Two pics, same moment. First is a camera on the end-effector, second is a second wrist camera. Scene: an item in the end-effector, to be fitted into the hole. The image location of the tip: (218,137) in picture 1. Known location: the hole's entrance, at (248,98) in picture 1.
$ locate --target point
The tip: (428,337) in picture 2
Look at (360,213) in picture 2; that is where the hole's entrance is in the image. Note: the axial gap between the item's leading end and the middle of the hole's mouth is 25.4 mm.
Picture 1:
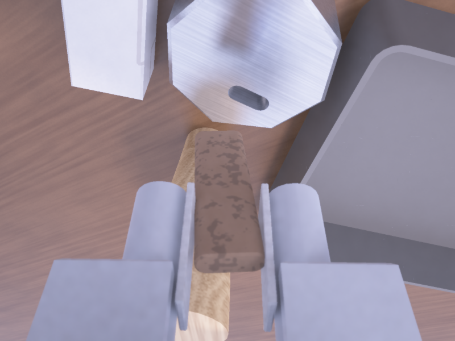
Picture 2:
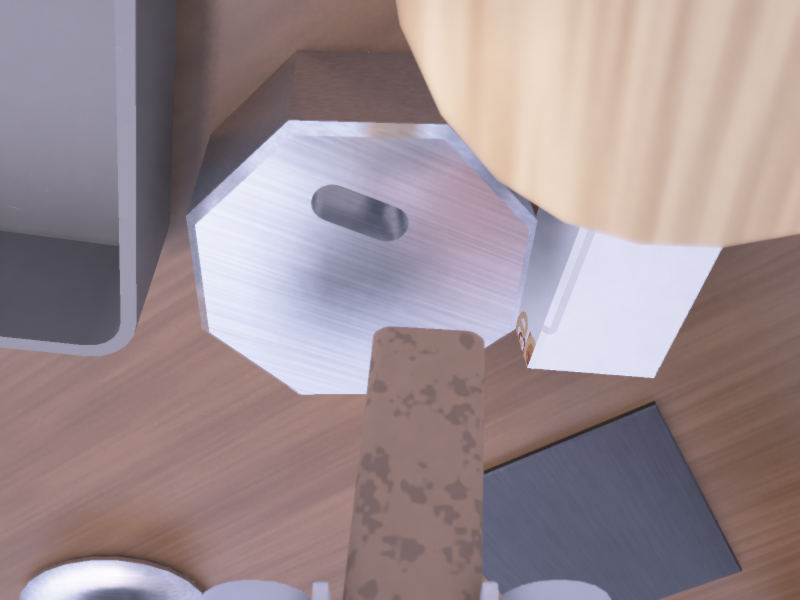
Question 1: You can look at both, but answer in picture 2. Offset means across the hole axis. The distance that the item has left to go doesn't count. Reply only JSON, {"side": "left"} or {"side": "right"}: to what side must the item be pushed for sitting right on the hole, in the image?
{"side": "left"}
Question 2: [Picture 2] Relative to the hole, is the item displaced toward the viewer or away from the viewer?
Away from the viewer
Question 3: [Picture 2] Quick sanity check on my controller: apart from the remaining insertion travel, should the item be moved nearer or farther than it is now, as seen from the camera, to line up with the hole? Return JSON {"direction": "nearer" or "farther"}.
{"direction": "nearer"}
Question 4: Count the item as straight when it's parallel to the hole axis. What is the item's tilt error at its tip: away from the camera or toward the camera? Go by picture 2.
The tip is off by 16° toward the camera.
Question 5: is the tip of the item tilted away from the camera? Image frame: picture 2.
no
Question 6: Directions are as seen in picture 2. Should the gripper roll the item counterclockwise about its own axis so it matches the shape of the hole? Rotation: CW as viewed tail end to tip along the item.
no
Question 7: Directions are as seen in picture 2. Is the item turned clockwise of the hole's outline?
No.
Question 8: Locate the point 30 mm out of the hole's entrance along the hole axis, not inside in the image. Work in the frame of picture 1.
(243,159)
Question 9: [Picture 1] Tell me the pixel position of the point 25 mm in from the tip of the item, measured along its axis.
(222,182)
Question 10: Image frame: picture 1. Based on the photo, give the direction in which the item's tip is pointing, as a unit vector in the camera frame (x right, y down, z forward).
[-0.07, -0.54, 0.84]
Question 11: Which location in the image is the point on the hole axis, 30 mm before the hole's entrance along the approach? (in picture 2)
(366,341)
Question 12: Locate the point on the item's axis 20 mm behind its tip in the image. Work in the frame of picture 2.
(419,481)
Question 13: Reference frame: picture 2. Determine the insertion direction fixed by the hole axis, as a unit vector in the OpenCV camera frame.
[-0.07, -0.62, 0.78]
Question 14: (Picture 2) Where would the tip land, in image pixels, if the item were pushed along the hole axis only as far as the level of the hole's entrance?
(413,233)
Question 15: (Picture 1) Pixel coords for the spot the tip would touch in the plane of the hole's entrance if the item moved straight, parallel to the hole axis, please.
(225,87)
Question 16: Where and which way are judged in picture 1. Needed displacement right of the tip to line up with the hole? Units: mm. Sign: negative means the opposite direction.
9
